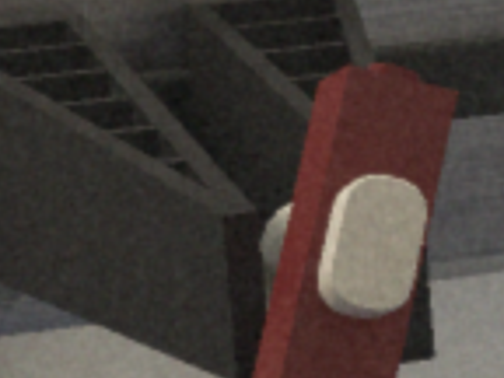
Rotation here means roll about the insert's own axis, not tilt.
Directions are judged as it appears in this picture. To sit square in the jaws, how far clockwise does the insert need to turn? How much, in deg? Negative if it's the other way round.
-20

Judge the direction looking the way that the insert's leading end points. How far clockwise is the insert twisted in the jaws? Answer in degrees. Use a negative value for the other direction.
-20

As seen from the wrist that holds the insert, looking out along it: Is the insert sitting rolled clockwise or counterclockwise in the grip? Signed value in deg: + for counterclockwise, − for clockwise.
20

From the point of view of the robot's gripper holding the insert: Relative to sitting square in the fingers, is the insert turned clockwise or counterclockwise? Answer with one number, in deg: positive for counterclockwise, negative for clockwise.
20
